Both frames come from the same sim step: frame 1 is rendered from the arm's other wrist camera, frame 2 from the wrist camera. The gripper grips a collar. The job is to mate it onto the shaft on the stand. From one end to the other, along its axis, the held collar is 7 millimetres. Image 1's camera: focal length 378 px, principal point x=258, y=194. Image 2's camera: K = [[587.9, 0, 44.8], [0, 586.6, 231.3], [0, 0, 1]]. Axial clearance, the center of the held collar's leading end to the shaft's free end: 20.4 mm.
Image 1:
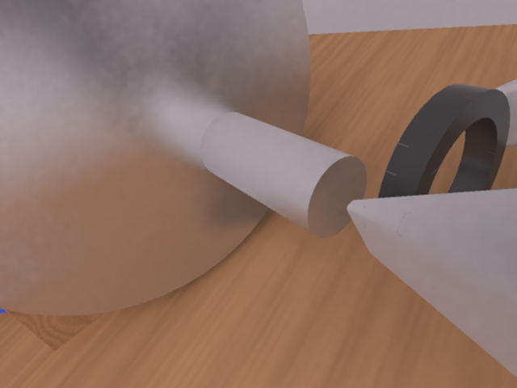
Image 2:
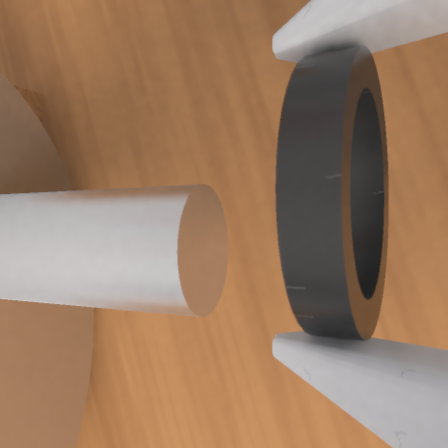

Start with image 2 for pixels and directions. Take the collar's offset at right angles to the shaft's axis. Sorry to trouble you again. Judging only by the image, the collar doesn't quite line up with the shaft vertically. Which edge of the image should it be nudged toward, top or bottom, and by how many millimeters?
Bottom, 8.4 mm
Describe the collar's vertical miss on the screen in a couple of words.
Too far up
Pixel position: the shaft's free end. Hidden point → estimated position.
x=205, y=250
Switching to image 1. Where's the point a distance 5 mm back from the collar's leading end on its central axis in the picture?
x=452, y=182
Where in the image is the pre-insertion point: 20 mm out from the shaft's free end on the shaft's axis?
x=405, y=231
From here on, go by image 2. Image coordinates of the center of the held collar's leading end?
x=314, y=196
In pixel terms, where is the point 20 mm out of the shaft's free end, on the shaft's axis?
x=328, y=252
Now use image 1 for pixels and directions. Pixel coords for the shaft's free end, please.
x=338, y=198
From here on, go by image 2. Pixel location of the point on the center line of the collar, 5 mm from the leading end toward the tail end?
x=353, y=195
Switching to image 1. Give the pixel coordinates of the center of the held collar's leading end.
x=430, y=174
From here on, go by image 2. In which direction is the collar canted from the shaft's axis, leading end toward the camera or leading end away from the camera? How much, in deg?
0 degrees
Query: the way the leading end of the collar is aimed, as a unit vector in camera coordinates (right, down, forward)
[-0.80, 0.00, 0.60]
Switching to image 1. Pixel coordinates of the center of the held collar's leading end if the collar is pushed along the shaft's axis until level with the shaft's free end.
x=355, y=147
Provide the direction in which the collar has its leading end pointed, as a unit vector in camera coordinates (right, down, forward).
[-0.63, -0.37, 0.69]
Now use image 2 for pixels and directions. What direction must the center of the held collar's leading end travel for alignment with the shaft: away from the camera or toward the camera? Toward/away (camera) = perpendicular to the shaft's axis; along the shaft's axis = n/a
Away
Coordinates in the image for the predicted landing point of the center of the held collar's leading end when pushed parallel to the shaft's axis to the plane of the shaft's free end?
x=178, y=200
